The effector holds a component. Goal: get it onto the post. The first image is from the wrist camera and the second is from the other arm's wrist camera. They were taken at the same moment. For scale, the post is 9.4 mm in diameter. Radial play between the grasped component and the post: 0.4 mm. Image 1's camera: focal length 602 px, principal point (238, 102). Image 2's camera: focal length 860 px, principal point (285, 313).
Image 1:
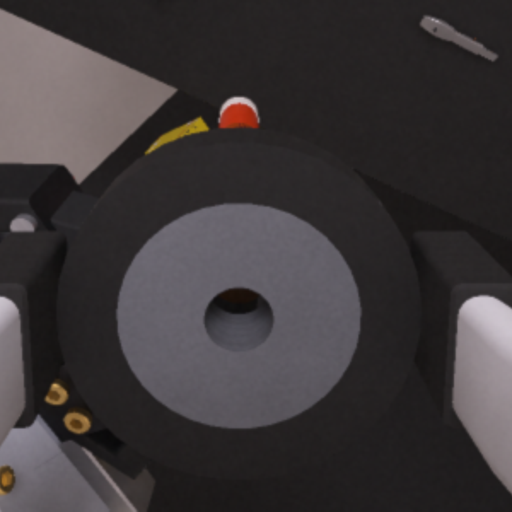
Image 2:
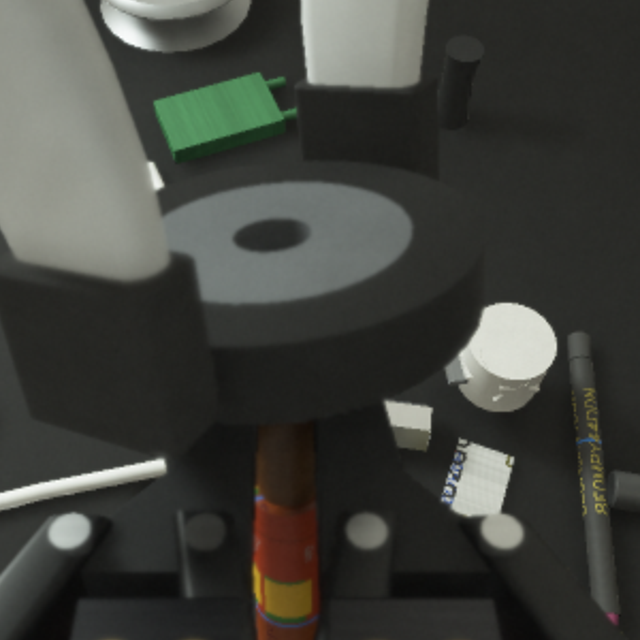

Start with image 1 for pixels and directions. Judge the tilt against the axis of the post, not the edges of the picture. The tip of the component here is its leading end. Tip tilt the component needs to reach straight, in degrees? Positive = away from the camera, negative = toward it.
-5.0°

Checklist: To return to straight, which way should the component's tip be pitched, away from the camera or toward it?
The tip should be pitched 5.0° toward the camera.

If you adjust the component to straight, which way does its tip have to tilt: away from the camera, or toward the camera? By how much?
Toward the camera, 5.0 degrees
